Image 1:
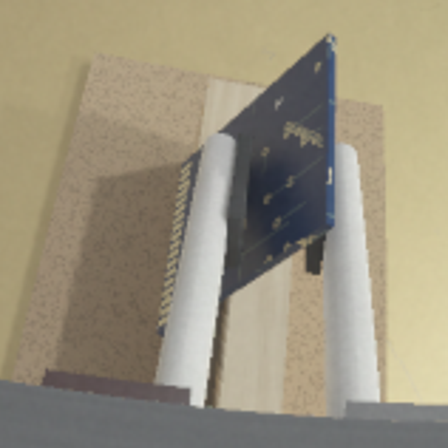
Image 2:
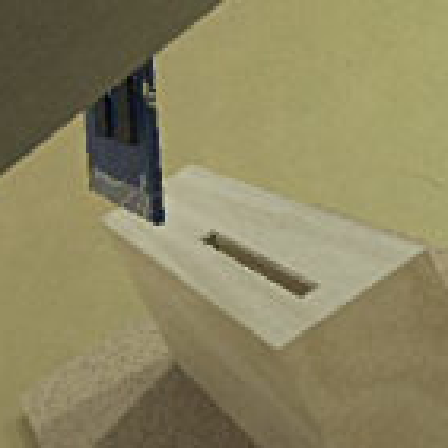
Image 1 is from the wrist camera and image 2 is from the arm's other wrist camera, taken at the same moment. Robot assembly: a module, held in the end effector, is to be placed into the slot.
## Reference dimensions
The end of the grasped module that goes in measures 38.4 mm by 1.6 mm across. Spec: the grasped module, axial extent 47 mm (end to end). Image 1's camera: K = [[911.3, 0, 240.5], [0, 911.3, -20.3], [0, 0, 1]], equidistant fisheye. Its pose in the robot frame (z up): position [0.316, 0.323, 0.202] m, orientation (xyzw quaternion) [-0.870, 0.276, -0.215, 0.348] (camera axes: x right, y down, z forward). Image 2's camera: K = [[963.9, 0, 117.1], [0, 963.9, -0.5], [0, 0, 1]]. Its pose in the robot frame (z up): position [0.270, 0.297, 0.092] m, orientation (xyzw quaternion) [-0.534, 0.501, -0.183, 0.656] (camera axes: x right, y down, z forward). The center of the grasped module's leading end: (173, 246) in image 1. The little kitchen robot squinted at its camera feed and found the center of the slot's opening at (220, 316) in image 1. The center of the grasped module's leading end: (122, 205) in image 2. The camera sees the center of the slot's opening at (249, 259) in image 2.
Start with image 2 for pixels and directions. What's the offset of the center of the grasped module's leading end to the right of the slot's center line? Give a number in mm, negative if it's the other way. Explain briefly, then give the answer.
Lower end at (122, 205), slot at (249, 259)
Gap along the axis ≈ 15.4 mm
Pushed straight in, it lands at (170, 294)
Its miss has a component of 86.9 px left
Scale that way ≈ 6.77 px/mm
Offset = 86.9 / 6.77 = 12.8 mm
=> -12.8
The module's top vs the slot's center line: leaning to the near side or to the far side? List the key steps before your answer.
If it were straight, the module would be seen about 75° from end-on
It's seen about 81° from end-on
Its top leans 81 - 75 = 6° to the far side, so its lower end points to the near side
=> Far side
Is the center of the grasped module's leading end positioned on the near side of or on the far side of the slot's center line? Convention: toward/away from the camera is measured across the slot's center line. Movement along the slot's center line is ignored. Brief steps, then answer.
Image 2: lower end at (122, 205), slot at (249, 259)
Image 1: lower end at (173, 246), slot at (220, 316)
Let g be the gap along the axis, d the offset away from image 2's camera, and s the offset to the right in image 2
s ≈ -12.8 mm
In image 2 it looks 15.2 mm out along the axis: 0.93 g + 0.36 d + 0.02 s = 15.2
In image 1 it looks 9.3 mm out along the axis: 0.46 g + 0.89 d + 0.02 s = 9.3
Solving: g = 15.6 mm, d = 2.7 mm
=> Far side
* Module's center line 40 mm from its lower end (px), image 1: (305, 142)
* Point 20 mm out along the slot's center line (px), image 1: (238, 268)
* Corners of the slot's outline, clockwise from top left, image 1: (224, 233), (234, 235), (216, 407), (204, 405)
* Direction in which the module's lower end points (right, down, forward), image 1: [-0.57, 0.60, 0.57]
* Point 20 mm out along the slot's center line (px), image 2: (187, 140)
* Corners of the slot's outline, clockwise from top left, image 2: (199, 238), (210, 231), (315, 286), (301, 296)
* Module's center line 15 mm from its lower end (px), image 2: (114, 103)
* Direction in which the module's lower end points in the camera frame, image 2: [0.08, 1.00, -0.05]
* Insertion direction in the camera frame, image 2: [0.46, 0.88, 0.07]
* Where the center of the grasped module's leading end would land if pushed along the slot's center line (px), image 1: (163, 283)
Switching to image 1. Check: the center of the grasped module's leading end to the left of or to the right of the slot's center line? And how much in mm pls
Left, 12.7 mm
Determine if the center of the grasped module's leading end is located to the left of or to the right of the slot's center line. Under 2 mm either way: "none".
Left
